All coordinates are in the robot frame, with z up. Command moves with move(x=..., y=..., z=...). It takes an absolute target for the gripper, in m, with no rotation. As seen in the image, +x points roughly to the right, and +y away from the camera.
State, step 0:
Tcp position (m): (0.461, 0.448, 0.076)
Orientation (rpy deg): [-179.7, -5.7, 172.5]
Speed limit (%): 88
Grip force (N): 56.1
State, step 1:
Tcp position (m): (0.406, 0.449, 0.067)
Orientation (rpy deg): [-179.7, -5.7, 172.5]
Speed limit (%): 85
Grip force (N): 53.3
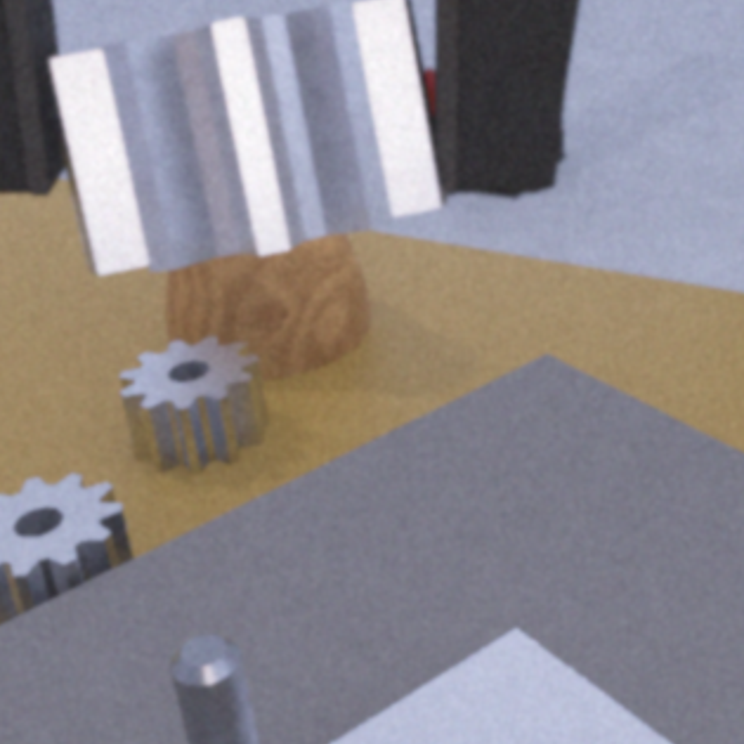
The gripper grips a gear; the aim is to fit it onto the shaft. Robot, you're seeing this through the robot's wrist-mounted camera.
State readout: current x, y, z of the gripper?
(0.406, 0.449, 0.067)
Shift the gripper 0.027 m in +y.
move(x=0.406, y=0.476, z=0.067)
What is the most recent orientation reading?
[-179.7, -5.7, 172.5]
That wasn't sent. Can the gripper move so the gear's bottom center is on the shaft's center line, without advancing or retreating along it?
move(x=0.395, y=0.454, z=0.067)
